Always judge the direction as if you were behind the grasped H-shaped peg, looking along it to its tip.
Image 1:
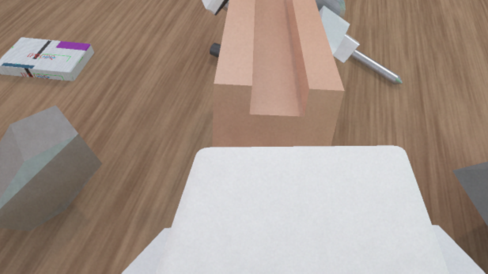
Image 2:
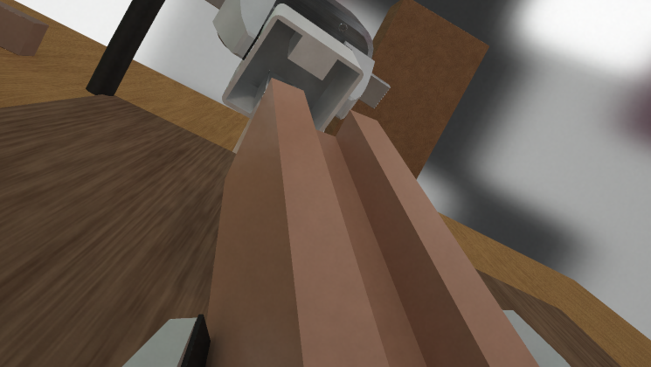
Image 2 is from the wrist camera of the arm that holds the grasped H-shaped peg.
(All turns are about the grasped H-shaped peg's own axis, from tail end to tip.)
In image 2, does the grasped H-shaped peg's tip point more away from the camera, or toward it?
Away
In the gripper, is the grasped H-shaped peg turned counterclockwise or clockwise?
Clockwise
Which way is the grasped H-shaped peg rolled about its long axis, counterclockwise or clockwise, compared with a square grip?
Clockwise
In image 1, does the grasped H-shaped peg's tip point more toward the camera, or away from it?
Toward
